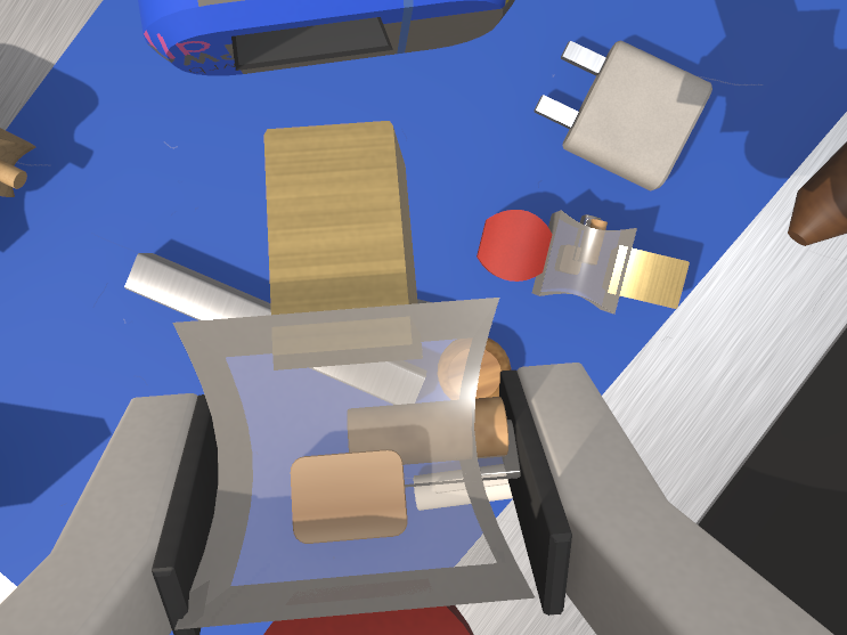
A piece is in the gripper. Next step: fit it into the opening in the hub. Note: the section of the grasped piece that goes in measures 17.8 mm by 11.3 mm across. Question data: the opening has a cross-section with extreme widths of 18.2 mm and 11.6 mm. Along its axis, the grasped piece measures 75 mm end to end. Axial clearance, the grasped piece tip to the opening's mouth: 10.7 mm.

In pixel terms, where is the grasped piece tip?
(332, 145)
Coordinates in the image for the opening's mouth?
(310, 44)
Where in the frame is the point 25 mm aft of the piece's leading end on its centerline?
(345, 351)
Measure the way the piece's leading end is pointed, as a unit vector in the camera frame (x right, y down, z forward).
[-0.08, -0.97, 0.24]
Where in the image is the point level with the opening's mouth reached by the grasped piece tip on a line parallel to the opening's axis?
(319, 55)
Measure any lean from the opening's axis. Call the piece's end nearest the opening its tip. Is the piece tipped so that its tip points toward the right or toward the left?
Its tip points toward the right.
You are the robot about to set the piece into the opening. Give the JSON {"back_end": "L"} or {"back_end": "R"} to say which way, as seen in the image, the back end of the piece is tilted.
{"back_end": "L"}
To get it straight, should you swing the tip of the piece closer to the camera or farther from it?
closer
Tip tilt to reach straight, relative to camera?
16° toward the camera.
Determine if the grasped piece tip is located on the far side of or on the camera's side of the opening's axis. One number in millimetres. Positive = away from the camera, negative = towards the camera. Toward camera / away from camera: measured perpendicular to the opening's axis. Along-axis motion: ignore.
4.7
